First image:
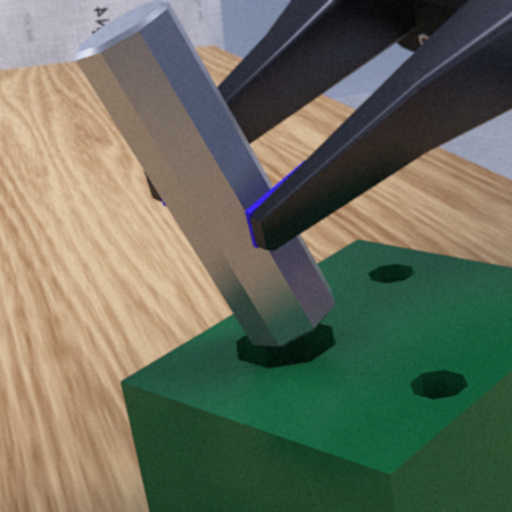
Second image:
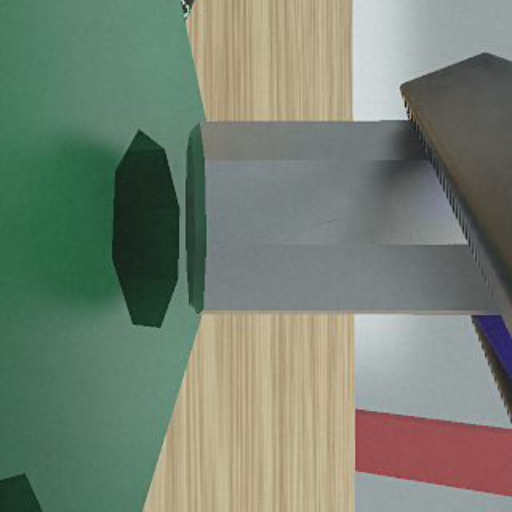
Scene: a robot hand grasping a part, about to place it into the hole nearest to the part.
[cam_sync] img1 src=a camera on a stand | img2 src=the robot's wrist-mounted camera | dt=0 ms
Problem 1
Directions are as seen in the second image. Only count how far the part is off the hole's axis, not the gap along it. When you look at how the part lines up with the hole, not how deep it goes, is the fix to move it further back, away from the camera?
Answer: Yes
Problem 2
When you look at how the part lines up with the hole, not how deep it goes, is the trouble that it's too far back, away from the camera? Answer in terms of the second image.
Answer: No
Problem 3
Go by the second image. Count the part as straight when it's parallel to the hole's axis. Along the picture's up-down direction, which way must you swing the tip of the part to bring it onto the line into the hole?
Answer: Downward
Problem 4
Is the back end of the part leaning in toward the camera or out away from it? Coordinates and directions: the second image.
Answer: away
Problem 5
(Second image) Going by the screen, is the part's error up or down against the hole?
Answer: The error is up on the screen.
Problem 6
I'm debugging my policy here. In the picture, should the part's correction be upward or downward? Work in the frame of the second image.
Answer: Downward
